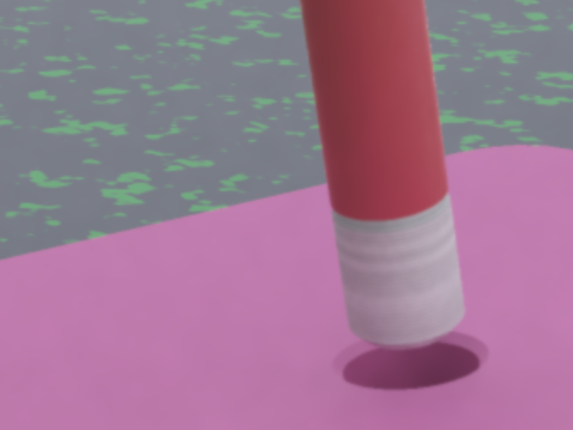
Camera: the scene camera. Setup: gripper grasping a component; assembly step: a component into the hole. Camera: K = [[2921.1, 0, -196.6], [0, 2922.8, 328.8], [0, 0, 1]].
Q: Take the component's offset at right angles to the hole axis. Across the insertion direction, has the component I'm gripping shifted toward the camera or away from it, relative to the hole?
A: It has shifted toward the camera.
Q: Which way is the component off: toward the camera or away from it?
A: Toward the camera, 2 mm.
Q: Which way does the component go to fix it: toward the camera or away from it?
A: Away from the camera, 2 mm.
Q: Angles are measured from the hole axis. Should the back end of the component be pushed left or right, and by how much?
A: Right, 2°
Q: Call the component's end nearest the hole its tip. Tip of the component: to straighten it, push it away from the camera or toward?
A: Toward
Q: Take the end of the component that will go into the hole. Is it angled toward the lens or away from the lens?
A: Away from the lens
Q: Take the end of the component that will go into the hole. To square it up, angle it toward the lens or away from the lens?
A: Toward the lens
